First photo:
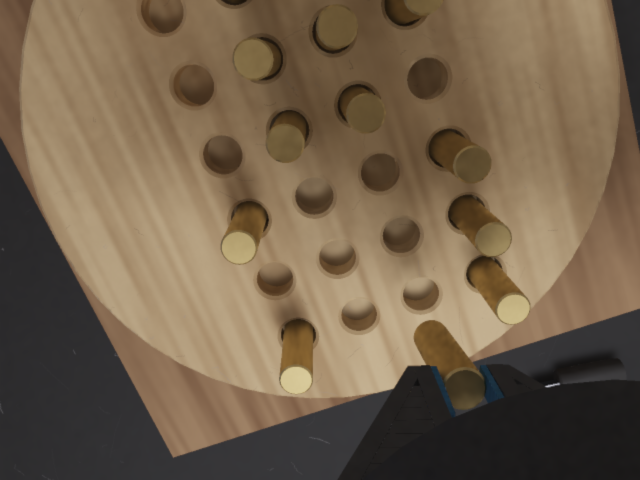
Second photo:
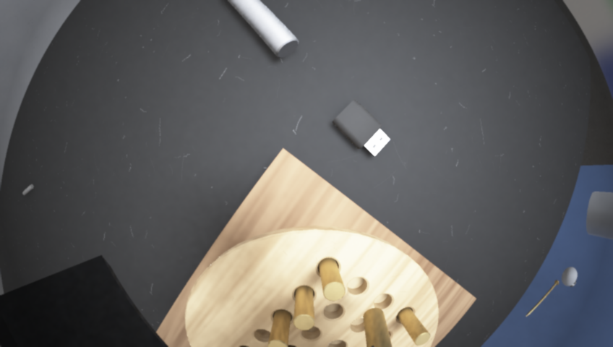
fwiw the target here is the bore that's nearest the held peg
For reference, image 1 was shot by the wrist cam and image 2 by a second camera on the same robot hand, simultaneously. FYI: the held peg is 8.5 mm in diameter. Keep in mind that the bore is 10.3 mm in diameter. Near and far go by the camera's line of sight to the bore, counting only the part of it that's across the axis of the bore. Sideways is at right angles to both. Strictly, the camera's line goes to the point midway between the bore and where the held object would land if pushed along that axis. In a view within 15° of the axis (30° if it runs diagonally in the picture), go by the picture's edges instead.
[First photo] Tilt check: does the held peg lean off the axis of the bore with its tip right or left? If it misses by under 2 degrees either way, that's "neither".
left
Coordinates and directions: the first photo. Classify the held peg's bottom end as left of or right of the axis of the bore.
left
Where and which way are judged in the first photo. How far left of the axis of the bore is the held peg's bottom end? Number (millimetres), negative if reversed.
2.1
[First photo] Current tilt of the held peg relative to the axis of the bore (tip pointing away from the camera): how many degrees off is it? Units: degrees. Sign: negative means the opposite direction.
9
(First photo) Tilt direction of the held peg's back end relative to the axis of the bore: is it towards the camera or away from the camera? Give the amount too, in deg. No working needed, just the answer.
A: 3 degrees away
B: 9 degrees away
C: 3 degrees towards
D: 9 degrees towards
D
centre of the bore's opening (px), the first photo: (421, 295)
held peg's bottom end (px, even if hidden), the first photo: (430, 336)
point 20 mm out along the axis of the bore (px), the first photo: (436, 327)
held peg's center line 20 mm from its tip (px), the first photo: (450, 367)
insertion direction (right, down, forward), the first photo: [-0.01, -0.31, 0.95]
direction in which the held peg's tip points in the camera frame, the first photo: [-0.01, -0.15, 0.99]
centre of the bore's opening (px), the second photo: (357, 287)
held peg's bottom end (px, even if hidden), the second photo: (373, 314)
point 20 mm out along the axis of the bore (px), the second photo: (367, 308)
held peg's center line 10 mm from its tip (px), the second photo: (376, 331)
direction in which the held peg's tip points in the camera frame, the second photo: [0.13, -0.09, 0.99]
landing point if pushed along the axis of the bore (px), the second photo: (360, 289)
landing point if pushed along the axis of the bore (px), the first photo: (414, 297)
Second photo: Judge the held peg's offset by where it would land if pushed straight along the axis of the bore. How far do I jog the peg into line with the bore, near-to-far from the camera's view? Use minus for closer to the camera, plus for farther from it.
-1.9 mm
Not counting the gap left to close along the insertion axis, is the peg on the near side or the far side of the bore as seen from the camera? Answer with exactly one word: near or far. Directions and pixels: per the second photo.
far
